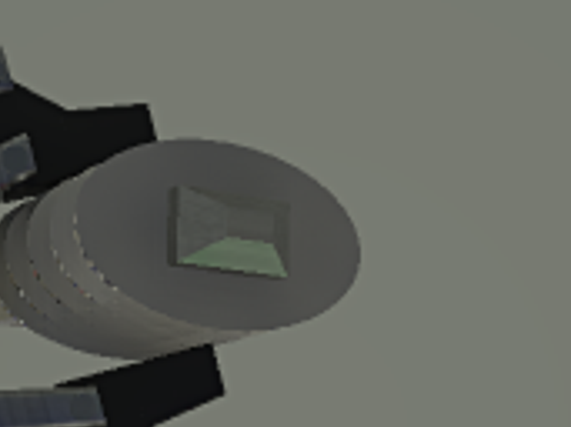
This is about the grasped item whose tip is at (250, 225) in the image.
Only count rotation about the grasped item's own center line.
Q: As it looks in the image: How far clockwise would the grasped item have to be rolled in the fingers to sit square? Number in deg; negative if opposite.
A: -19
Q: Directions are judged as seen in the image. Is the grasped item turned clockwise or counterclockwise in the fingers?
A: Clockwise
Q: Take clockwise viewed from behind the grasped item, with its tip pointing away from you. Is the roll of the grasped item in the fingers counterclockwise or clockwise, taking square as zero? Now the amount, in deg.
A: Counterclockwise, 19°
